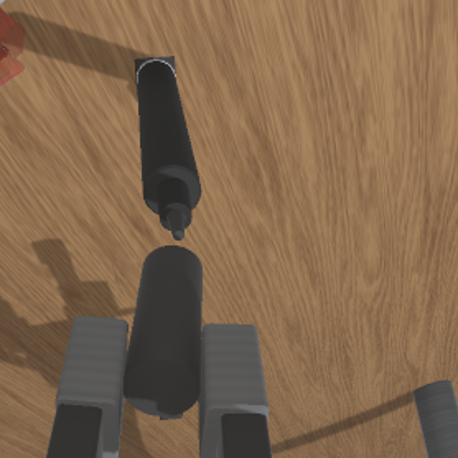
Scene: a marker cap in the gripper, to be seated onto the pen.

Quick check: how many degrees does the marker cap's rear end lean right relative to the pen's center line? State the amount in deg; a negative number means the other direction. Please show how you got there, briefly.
Leading end at (172, 270)
30 mm back along its center line: (164, 355)
If it were straight, that would be at (182, 356)
The difference has a component of 18.1 px left
At about 5.49 px/mm, that's 18.1 / 5.49 = 3.3 mm
Its rear end leans asin(3.3 / 30) = 6° that way, so its leading end points right
Final answer: -6

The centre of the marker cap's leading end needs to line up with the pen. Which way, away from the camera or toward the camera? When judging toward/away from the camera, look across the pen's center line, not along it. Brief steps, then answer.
Leading end at (172, 270), pen at (178, 235)
Gap along the axis ≈ 4.8 mm
Pushed straight on, it lands at (171, 259)
Its miss has a component of 22.1 px away from the camera
Scale that way ≈ 3.79 px/mm
Offset = 22.1 / 3.79 = 5.8 mm
Final answer: toward

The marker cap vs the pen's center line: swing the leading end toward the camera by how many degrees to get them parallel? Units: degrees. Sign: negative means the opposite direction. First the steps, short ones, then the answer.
Leading end at (172, 270)
30 mm back along its center line: (164, 355)
If it were straight, that would be at (182, 356)
The difference has a component of 2.9 px toward the camera
At about 4.11 px/mm, that's 2.9 / 4.11 = 0.7 mm
Its rear end leans asin(0.7 / 30) = 1° that way, so its leading end points away from the camera
Final answer: 1
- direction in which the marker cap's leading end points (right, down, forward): [0.06, -0.29, 0.96]
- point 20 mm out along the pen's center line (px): (185, 285)
